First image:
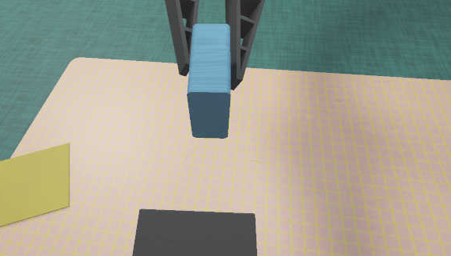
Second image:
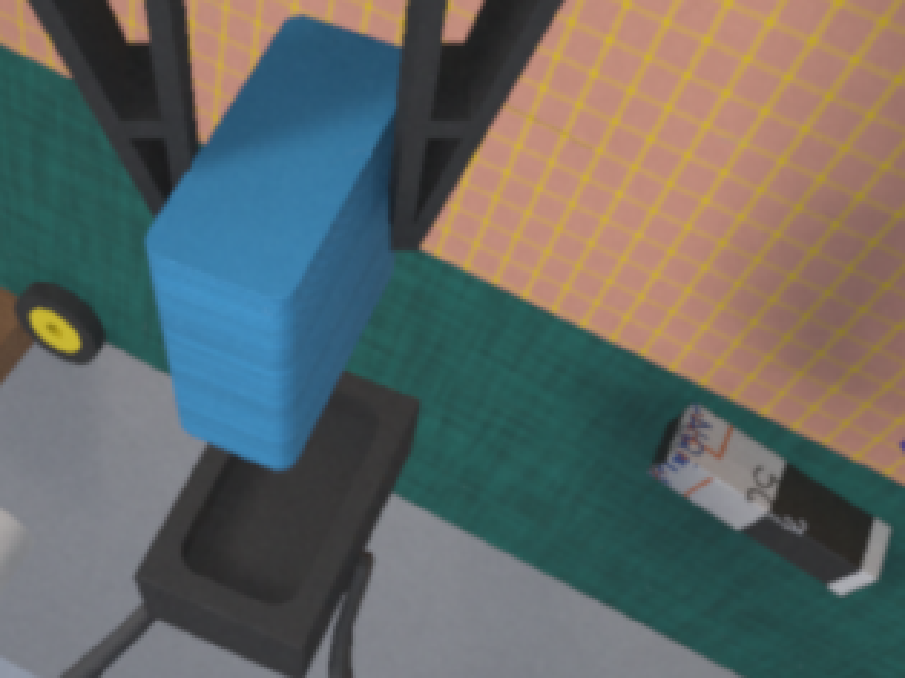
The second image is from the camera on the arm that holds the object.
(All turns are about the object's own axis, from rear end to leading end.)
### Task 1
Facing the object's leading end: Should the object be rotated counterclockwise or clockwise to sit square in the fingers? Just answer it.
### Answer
Clockwise
